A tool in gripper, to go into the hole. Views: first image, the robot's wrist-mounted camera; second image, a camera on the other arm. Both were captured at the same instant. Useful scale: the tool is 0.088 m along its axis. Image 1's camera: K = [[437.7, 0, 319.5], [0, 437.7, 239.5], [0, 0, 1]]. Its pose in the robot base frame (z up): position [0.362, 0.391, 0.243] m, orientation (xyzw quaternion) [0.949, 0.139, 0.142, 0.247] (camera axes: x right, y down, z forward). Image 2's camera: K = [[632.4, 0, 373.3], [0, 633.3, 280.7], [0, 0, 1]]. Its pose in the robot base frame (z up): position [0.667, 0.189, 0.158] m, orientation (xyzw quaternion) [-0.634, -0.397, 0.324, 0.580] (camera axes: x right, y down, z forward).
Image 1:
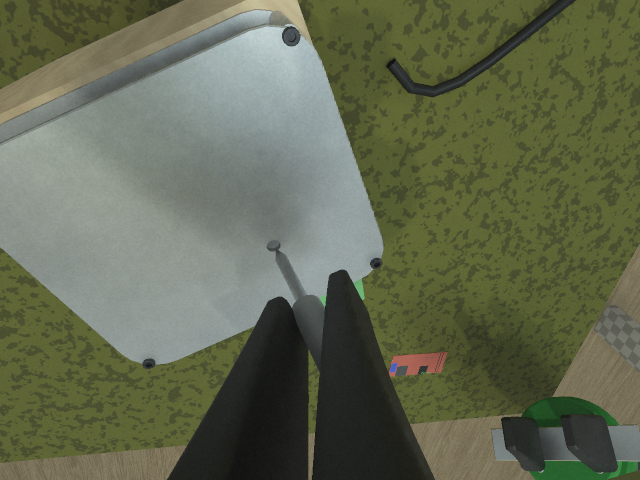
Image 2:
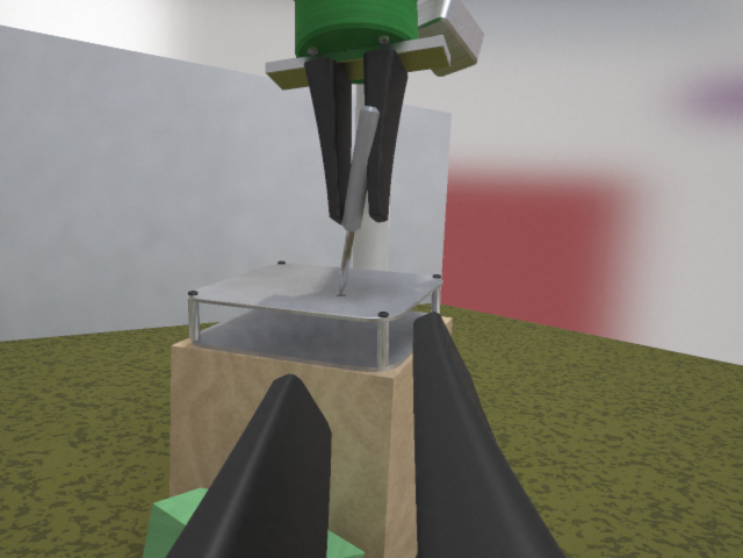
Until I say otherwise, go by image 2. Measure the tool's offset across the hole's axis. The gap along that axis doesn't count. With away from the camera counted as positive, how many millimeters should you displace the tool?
1.9 mm

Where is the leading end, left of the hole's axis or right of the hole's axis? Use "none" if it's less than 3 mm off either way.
none

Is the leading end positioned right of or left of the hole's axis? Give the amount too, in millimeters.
0.6 mm left

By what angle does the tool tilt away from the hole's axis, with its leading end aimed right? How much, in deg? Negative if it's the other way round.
-9

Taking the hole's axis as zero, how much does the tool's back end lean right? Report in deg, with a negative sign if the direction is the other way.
9
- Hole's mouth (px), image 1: [273, 245]
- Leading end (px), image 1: [276, 249]
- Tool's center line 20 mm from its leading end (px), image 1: [293, 281]
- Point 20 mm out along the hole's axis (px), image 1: [283, 284]
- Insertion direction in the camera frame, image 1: [-0.23, -0.58, 0.78]
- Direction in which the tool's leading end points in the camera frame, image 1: [-0.34, -0.48, 0.81]
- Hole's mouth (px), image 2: [341, 295]
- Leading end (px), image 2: [340, 295]
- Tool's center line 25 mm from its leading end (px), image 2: [348, 244]
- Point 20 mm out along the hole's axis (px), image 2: [341, 253]
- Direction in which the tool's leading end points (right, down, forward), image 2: [-0.16, 0.97, 0.20]
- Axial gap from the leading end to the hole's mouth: 0.2 mm
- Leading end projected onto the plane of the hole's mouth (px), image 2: [340, 296]
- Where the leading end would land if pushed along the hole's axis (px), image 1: [276, 249]
